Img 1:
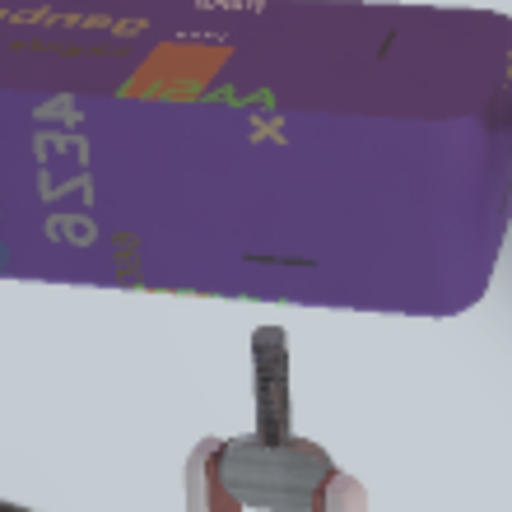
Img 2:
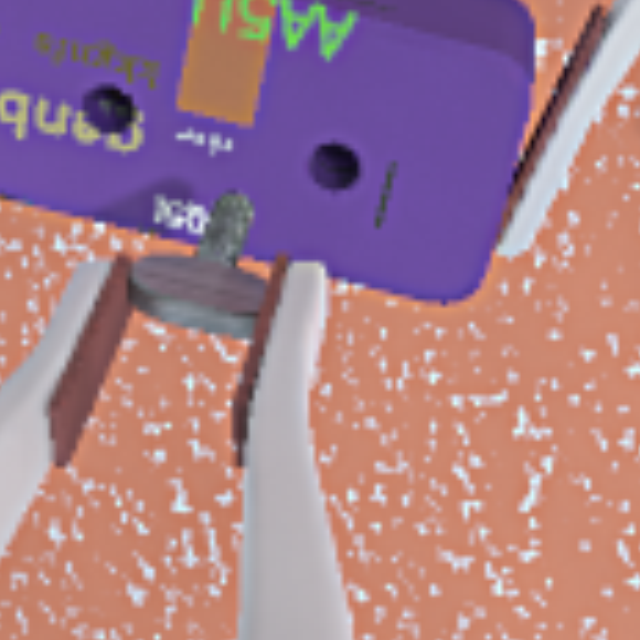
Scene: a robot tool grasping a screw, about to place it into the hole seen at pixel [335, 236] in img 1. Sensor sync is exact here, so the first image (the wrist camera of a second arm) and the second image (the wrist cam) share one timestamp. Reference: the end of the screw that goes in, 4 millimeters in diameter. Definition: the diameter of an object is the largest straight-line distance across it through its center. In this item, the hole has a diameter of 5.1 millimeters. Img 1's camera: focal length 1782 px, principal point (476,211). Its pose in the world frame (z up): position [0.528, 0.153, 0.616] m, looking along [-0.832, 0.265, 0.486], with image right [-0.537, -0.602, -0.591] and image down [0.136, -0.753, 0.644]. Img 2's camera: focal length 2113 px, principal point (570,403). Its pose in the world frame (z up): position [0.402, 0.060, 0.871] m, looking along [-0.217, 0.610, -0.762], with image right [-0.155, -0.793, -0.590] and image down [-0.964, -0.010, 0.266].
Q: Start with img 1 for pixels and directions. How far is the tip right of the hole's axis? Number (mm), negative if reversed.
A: -7.6
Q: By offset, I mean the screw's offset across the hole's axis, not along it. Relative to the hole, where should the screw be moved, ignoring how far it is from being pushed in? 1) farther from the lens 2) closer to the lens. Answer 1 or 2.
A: 2
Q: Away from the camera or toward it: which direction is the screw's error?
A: Away from the camera.
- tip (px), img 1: (268,333)
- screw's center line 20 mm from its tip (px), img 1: (277,483)
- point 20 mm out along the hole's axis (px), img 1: (341,397)
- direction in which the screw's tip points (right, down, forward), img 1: [0.00, -0.89, -0.46]
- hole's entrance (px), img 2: (334,168)
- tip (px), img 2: (233,210)
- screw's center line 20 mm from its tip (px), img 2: (201,300)
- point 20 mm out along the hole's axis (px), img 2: (312,250)
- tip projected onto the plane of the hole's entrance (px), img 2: (252,158)
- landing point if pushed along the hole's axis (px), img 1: (262,225)
